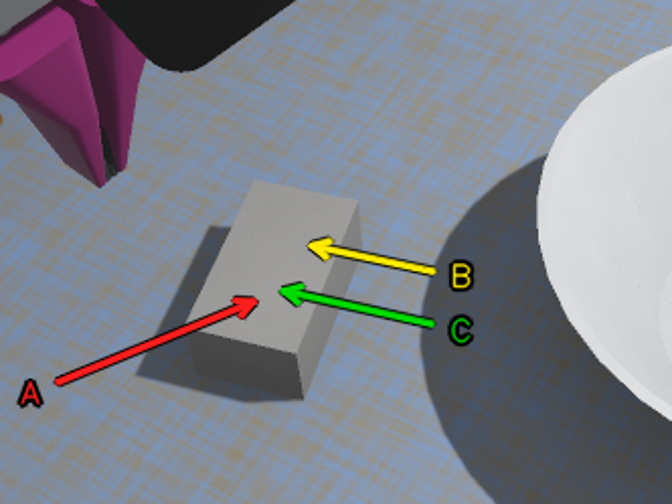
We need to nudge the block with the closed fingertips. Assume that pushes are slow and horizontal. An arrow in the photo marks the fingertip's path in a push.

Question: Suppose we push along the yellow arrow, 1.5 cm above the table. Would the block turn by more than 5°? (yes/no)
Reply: yes
